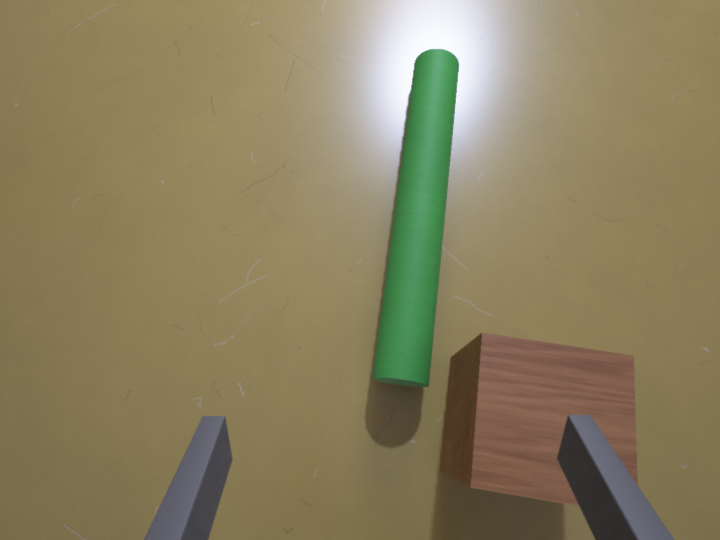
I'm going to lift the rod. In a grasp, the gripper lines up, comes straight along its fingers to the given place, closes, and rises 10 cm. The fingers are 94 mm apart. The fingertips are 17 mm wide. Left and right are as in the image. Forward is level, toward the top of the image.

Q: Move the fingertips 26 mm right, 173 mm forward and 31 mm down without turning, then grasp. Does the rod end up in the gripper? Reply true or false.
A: false
